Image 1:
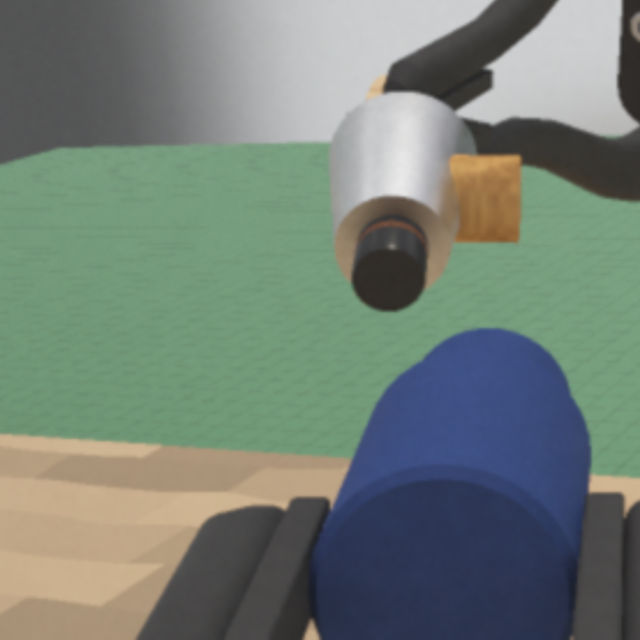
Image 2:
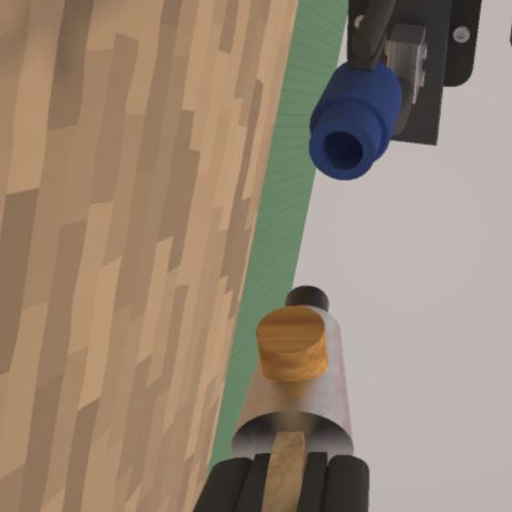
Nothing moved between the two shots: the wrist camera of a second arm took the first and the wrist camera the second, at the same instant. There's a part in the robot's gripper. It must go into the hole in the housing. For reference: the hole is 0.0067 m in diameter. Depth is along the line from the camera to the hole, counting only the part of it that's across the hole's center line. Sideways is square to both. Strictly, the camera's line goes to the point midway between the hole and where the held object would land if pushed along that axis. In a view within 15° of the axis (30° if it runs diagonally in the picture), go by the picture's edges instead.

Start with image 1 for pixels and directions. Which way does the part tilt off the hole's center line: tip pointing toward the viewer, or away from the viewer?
away
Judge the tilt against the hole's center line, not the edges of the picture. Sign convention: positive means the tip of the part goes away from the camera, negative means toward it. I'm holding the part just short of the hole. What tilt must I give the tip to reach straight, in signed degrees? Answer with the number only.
-6
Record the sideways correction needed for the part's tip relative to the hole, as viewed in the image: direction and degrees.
Left, 8°
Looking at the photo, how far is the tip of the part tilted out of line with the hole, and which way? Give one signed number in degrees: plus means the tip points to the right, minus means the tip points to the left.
8°
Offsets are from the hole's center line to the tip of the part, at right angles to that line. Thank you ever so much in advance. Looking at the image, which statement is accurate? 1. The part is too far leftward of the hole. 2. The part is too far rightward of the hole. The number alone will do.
1
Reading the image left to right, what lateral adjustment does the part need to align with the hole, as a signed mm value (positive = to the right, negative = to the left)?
+10 mm
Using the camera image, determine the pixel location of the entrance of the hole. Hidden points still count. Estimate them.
(489, 406)
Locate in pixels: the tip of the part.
(388, 280)
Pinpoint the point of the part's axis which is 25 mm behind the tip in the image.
(403, 158)
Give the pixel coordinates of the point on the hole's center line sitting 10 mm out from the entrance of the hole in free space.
(503, 350)
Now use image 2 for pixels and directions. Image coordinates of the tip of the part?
(307, 300)
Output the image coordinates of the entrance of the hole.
(341, 150)
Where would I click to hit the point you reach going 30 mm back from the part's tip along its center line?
(288, 493)
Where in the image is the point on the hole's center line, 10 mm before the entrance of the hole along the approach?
(329, 180)
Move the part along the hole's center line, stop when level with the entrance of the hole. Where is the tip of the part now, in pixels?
(340, 208)
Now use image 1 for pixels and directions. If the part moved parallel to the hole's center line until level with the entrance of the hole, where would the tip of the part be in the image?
(326, 406)
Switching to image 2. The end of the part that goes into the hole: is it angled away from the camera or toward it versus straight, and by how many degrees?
Toward the camera, 3°
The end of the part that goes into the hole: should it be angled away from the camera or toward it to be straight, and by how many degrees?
Away from the camera, 3°
